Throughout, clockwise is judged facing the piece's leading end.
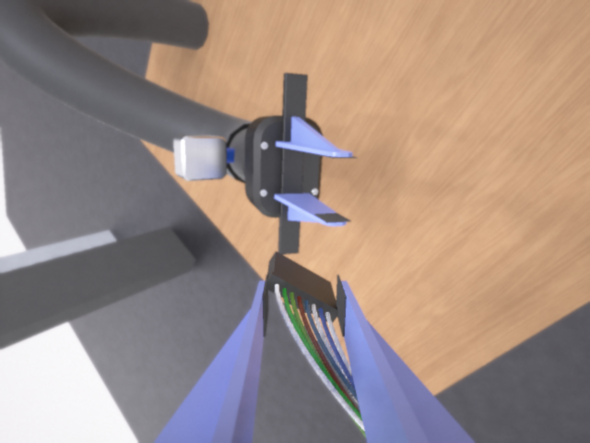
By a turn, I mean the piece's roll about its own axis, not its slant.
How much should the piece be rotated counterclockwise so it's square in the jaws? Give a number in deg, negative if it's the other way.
-32
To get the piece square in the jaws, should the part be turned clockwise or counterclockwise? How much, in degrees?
Clockwise, 32 degrees
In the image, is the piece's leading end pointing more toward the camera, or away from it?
Away
